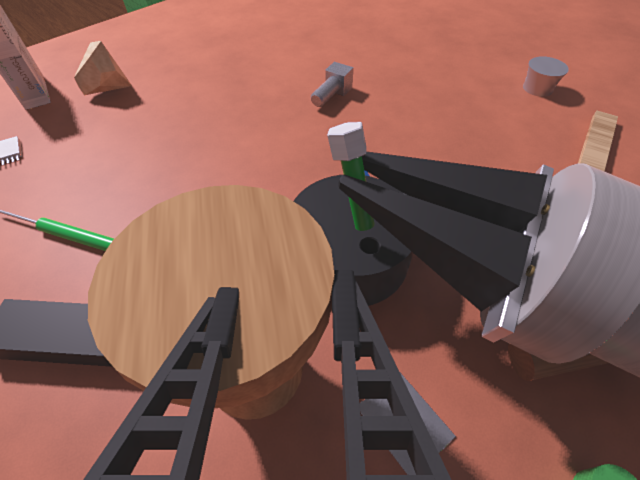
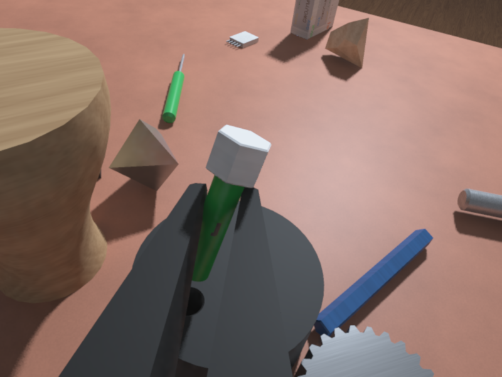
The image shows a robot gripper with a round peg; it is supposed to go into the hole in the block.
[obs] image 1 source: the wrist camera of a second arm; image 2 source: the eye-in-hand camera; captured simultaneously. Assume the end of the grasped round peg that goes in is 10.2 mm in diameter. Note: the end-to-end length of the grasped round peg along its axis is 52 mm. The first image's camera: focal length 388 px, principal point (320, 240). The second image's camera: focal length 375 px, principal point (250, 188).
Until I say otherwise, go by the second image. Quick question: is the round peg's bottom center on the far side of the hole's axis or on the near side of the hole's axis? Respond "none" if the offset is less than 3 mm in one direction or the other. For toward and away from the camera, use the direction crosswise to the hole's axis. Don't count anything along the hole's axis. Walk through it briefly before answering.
The second image: bottom at (194, 271), hole at (188, 301)
The first image: bottom at (364, 225), hole at (370, 245)
Let g be the gap along the axis, d the offset away from the second image's camera, and s the offset to the right in the second image
s ≈ 2.6 mm
In the second image it looks 9.7 mm out along the axis: 0.47 g + 0.88 d - 0.02 s = 9.7
In the first image it looks 9.7 mm out along the axis: 0.6 g + 0.01 d + 0.8 s = 9.7
Solving: g = 12.6 mm, d = 4.3 mm
Final answer: far side
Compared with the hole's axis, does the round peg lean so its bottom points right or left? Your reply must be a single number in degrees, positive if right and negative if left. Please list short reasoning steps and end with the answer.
Bottom at (194, 271)
50 mm back along its center line: (244, 142)
If it were straight, that would be at (192, 164)
The difference has a component of 56.4 px right
At about 3.6 px/mm, that's 56.4 / 3.6 = 15.7 mm
Its tail end leans asin(15.7 / 50) = 18° that way, so its bottom points left
Final answer: -18
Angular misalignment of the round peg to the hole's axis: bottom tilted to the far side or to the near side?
near side
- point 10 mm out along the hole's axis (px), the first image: (371, 234)
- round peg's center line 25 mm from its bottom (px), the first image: (355, 181)
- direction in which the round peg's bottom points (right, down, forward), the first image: [0.23, 0.84, 0.49]
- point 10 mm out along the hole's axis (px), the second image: (187, 287)
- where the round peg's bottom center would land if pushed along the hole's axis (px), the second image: (195, 290)
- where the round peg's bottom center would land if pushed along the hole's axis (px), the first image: (363, 240)
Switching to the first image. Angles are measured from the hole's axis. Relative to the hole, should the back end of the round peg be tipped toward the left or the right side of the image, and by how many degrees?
Toward the right side, 17 degrees
